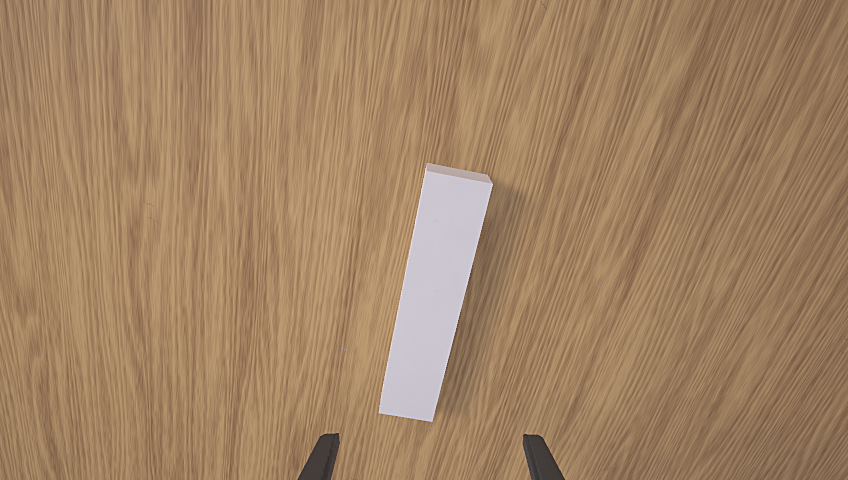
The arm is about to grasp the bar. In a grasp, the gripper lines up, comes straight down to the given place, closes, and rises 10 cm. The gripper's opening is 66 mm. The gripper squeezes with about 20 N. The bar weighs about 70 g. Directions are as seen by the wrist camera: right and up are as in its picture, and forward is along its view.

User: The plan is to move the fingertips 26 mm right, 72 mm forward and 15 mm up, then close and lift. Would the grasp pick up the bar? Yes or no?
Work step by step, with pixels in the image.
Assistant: Open fingertips: (415, 347) and (540, 347)
Their height above the table: 12 mm
Way in: a finger hits the bar at (412, 359).
Answer: No
